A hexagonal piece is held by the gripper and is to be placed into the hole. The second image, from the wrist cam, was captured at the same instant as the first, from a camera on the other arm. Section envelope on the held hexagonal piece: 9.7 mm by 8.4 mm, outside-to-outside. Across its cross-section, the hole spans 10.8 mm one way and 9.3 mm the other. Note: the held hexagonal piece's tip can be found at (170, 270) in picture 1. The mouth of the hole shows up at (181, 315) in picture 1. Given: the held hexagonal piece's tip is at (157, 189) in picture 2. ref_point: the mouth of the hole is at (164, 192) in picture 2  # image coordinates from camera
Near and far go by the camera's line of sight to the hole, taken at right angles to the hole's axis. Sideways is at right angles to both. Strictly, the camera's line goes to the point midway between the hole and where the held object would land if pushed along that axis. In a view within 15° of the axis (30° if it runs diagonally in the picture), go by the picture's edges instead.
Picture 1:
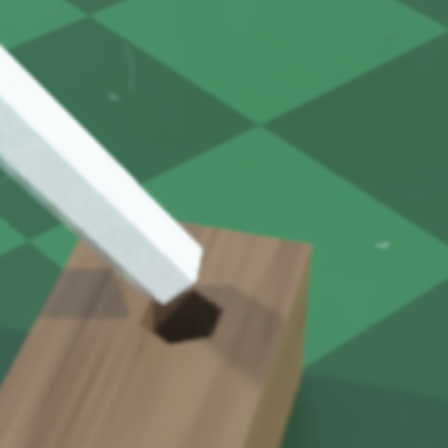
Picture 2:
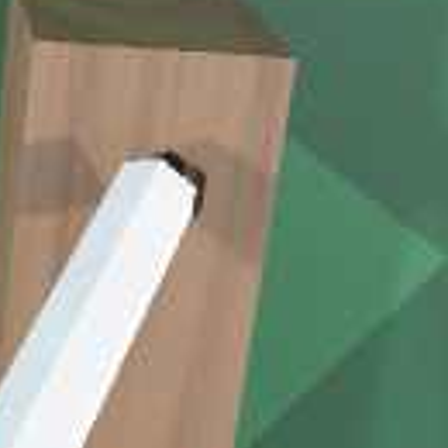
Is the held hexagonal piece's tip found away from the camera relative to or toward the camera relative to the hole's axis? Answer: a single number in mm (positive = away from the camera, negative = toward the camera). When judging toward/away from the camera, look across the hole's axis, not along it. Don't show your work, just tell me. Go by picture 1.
3.3
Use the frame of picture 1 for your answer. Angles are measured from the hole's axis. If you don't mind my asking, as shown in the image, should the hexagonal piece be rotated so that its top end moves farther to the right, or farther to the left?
Its top end should move 33° farther to the right.
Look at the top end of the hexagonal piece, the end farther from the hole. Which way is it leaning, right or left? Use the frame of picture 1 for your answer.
Left
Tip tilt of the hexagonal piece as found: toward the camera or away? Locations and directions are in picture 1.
As found, the tip is tilted 12° away from the camera.
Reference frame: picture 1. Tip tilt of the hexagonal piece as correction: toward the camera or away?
As correction, the tip should be tilted 12° toward the camera.
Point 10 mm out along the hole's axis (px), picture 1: (180, 253)
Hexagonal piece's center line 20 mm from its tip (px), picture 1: (73, 179)
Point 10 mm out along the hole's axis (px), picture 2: (183, 235)
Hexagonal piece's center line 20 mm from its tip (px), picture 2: (93, 312)
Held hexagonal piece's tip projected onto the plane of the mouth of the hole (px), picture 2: (148, 170)
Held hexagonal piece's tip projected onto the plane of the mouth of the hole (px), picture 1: (171, 299)
